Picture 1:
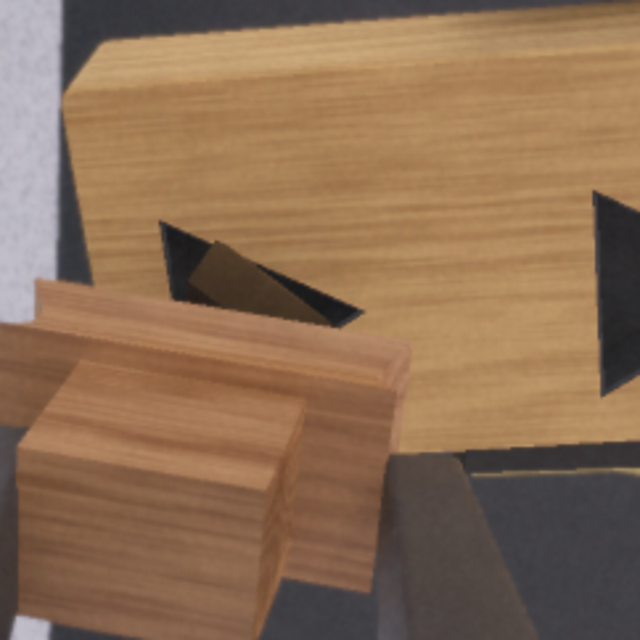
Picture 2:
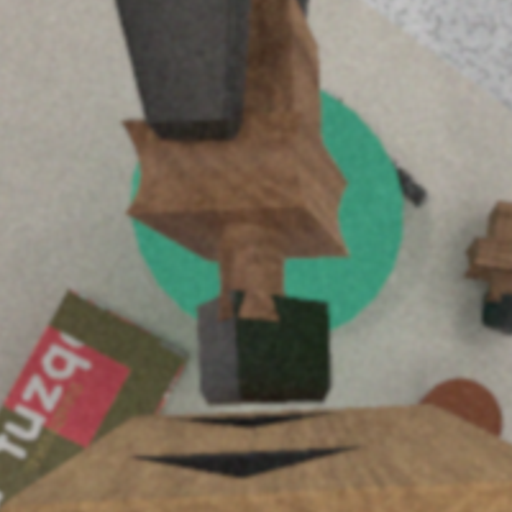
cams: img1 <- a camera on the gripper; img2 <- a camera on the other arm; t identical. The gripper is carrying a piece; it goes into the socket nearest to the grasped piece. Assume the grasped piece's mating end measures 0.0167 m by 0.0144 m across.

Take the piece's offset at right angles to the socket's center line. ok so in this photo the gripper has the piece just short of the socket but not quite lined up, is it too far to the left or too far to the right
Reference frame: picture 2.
too far to the right

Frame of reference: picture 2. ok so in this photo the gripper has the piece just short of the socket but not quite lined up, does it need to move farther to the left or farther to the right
farther to the left

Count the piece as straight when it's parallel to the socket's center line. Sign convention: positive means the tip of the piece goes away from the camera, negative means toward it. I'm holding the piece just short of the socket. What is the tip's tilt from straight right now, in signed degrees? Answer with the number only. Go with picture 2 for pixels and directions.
-6

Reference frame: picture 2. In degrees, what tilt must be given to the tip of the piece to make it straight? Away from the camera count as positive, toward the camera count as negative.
+6°

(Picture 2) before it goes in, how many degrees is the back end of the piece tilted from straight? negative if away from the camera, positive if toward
-6°

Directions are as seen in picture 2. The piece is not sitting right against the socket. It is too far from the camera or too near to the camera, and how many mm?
Too near to the camera, by 2.7 mm.

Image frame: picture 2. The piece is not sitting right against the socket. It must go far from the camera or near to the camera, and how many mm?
Far from the camera, by 2.7 mm.

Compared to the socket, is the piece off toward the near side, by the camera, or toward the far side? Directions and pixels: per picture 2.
Toward the near side, 2.7 mm.
